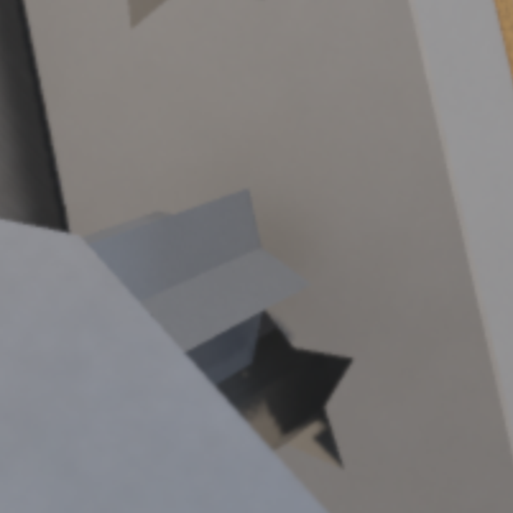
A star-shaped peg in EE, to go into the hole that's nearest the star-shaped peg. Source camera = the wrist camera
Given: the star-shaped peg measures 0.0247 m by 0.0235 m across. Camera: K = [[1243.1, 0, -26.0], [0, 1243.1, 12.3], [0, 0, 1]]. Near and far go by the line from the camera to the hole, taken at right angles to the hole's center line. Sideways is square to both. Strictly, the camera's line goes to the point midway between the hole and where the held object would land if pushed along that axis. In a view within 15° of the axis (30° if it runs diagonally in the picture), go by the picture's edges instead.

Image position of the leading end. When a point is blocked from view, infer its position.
(228, 270)

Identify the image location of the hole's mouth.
(274, 391)

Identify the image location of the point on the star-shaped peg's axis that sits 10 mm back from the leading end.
(194, 285)

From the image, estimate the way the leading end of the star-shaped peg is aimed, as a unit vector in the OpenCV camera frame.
[0.62, -0.05, 0.78]

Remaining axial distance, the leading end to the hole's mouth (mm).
6.5 mm

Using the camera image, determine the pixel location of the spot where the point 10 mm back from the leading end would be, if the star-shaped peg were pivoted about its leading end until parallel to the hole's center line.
(194, 285)

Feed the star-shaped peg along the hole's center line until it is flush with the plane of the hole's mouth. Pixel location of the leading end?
(248, 260)

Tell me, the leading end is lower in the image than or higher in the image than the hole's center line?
Higher
